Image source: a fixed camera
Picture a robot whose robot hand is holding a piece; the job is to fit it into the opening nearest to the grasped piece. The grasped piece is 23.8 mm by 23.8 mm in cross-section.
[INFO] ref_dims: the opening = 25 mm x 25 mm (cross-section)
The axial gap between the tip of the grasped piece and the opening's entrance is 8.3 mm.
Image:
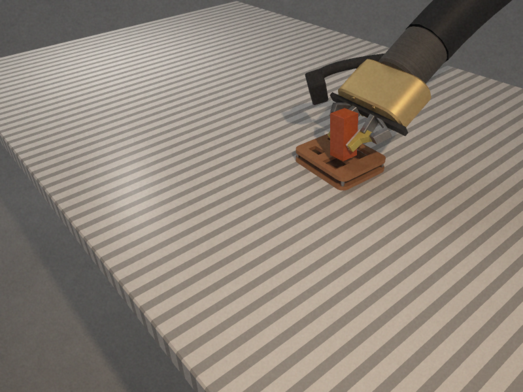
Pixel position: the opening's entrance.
(336, 162)

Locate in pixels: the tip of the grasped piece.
(343, 155)

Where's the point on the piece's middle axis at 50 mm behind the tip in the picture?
(344, 118)

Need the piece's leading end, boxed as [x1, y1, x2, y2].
[330, 150, 355, 161]

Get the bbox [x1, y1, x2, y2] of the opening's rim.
[322, 154, 350, 169]

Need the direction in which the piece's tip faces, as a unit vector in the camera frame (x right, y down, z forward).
[0.07, 0.85, 0.52]

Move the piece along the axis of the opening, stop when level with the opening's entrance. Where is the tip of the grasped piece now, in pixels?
(342, 161)

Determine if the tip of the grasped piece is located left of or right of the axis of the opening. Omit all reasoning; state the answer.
right

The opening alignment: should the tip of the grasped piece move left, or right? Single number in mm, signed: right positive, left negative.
-8.4

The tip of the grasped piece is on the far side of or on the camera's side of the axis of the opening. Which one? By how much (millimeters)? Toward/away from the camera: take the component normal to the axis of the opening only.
Can't tell exactly from this view: probably between 5.0 mm to the camera's side and 6.0 mm to the far side. A closer look or another angle would help.

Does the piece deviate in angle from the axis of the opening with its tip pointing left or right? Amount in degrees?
right, 3°

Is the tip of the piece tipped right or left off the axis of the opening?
right

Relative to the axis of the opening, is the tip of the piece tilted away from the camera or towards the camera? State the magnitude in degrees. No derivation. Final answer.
towards, 4°

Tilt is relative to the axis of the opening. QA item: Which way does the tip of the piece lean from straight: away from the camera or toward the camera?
The tip leans 4° toward the camera.
